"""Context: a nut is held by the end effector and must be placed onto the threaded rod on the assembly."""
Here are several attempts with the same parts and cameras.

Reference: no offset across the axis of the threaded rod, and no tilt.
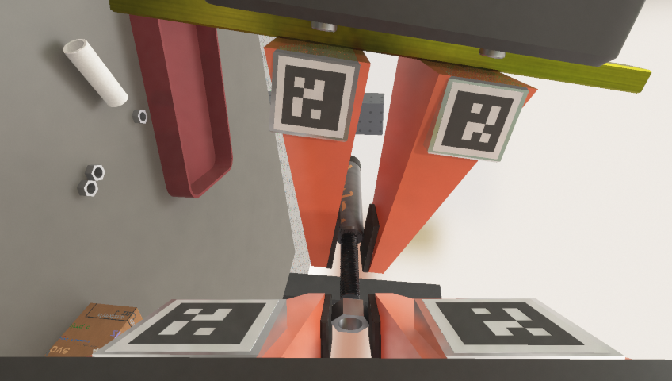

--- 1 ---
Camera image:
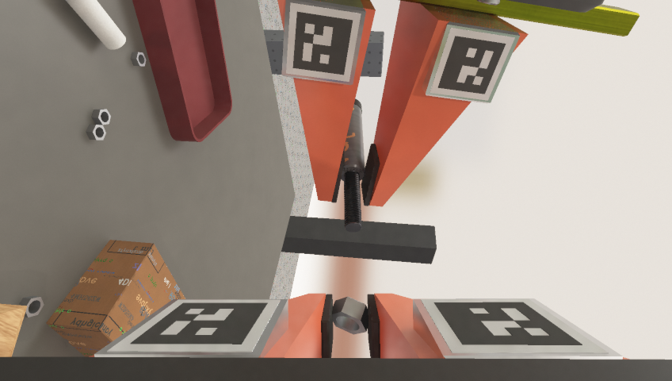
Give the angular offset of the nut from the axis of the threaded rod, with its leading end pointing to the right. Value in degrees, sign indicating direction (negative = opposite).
20
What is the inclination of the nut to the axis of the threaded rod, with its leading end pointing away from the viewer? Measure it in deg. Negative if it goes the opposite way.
9
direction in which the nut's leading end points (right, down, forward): [0.36, -0.63, 0.69]

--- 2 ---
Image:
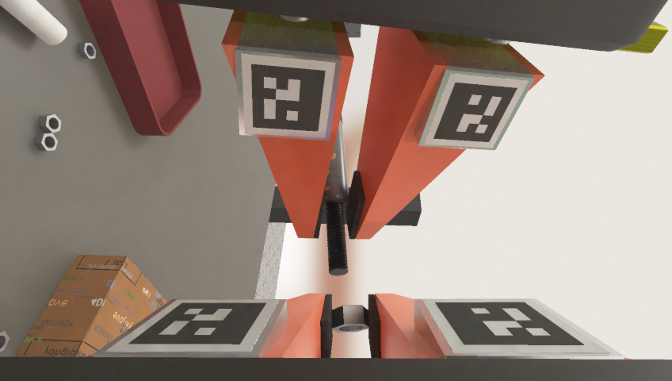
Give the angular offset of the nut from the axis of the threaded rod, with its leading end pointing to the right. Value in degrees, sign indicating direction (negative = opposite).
0
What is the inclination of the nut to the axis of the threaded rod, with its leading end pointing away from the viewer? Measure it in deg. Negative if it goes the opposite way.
0
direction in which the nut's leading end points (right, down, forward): [-0.06, -0.83, 0.56]

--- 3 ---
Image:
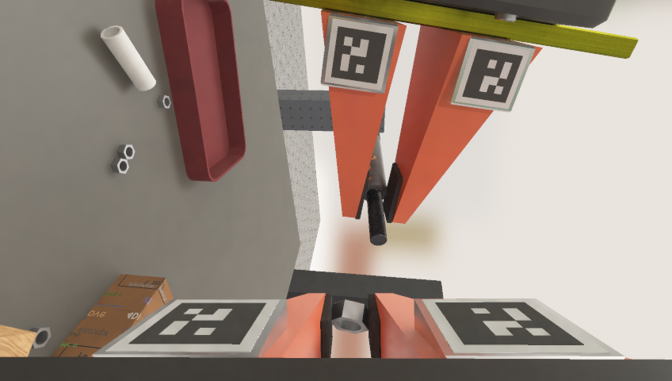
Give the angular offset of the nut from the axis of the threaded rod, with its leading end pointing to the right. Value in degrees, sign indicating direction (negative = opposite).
10
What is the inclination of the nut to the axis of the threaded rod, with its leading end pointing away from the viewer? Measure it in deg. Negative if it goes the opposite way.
-6
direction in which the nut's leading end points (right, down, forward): [0.19, -0.72, 0.67]

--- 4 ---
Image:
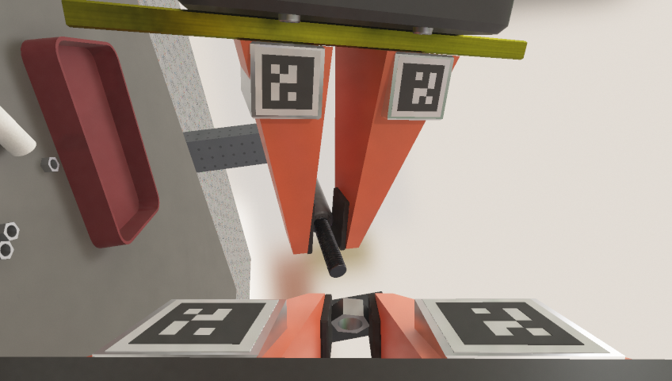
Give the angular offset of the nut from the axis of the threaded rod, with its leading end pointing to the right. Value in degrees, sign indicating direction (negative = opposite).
17
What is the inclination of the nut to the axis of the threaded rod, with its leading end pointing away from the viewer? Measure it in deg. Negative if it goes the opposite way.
-1
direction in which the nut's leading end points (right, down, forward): [0.02, -0.65, 0.76]

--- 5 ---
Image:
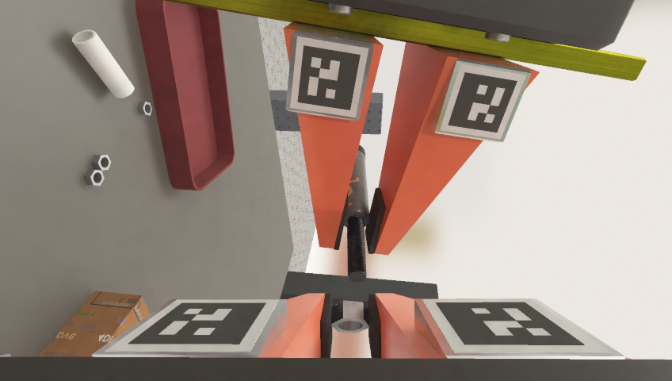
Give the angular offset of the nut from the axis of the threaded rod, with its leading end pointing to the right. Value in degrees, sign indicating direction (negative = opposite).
0
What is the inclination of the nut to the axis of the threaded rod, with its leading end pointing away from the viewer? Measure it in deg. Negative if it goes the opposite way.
-6
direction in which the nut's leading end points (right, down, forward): [0.02, -0.73, 0.69]

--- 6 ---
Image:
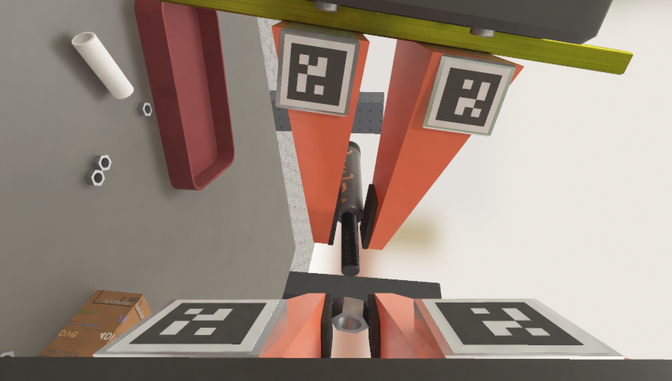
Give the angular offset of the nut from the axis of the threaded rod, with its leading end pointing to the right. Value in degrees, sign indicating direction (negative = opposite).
6
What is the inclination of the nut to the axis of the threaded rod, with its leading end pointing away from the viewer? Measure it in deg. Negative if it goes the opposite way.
1
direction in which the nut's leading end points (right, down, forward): [0.13, -0.64, 0.76]

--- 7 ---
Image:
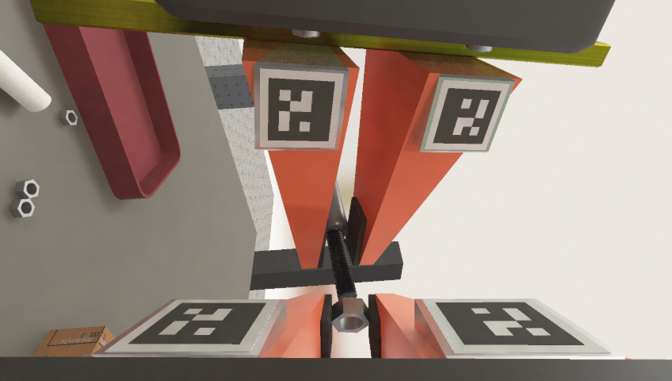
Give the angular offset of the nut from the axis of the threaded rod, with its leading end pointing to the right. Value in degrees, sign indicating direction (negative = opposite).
7
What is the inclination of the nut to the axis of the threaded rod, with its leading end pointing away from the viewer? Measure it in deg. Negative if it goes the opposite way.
8
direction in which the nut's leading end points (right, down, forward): [-0.03, -0.62, 0.78]
